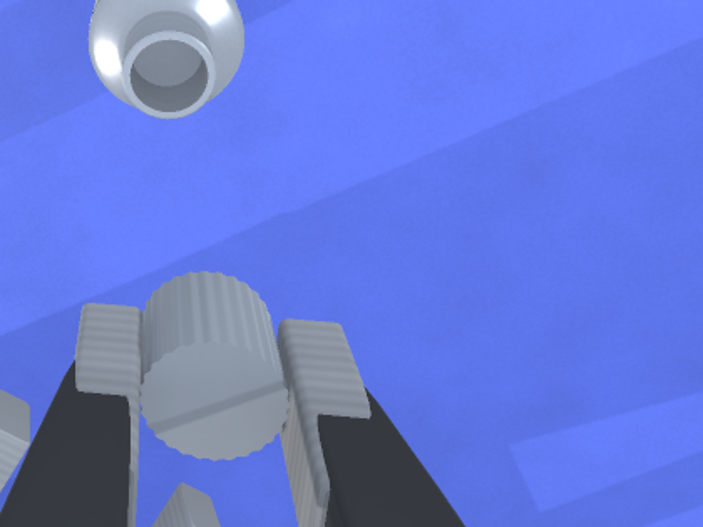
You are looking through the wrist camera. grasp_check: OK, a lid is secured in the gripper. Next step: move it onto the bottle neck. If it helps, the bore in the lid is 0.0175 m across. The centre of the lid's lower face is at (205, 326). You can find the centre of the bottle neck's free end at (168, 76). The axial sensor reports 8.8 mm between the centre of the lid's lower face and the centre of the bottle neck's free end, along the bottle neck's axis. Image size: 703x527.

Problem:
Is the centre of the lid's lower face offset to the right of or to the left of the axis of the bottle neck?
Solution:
Right
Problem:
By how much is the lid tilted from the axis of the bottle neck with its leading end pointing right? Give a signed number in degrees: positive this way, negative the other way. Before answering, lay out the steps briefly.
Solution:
Leading end at (205, 326)
10 mm back along its center line: (209, 367)
If it were straight, that would be at (210, 368)
The difference has a component of 0.8 px left
At about 6.39 px/mm, that's 0.8 / 6.39 = 0.1 mm
Its back end leans asin(0.1 / 10) = 1° that way, so its leading end points right
Answer: +1
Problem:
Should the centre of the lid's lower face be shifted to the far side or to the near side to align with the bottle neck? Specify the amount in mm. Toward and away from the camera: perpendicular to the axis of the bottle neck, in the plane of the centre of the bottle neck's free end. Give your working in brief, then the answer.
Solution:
Leading end at (205, 326), bottle neck at (168, 76)
Gap along the axis ≈ 8.8 mm
Pushed straight on, it lands at (201, 294)
Its miss has a component of 218.8 px to the far side
Scale that way ≈ 5.1 px/mm
Offset = 218.8 / 5.1 = 42.9 mm
Answer: 42.9 mm to the near side
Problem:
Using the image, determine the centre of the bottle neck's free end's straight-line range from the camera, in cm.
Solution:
11.9 cm
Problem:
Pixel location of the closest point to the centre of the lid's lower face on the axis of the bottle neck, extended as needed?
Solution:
(170, 96)
